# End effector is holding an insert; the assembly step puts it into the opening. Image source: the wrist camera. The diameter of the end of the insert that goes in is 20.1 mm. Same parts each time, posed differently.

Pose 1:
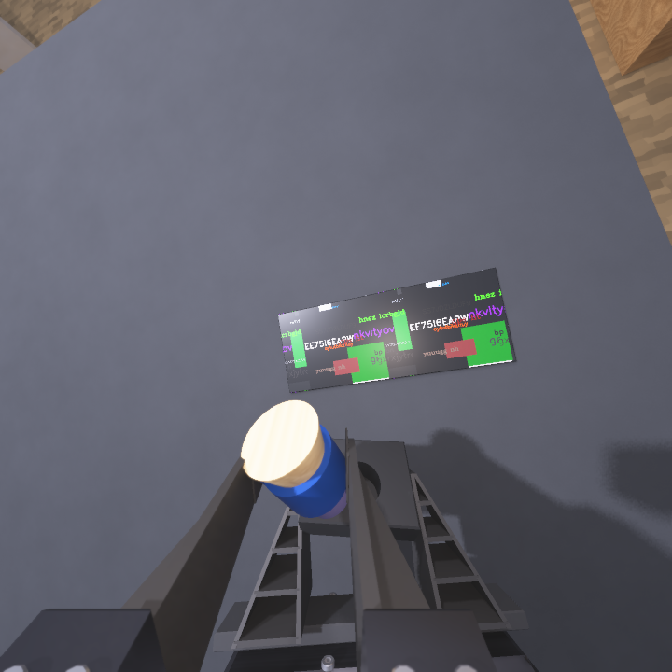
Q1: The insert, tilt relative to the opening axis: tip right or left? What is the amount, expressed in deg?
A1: Right, 20 deg
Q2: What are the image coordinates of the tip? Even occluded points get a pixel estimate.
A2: (329, 492)
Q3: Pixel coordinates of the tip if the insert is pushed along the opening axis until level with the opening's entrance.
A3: (329, 502)

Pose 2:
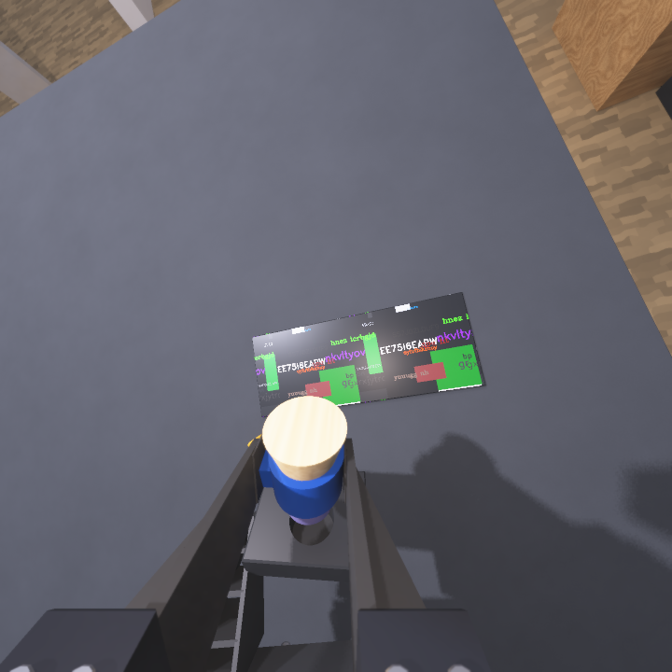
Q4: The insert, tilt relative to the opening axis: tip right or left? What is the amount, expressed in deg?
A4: Left, 1 deg
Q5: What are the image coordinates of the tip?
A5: (309, 498)
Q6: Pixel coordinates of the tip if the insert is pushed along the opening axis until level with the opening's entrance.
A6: (311, 517)
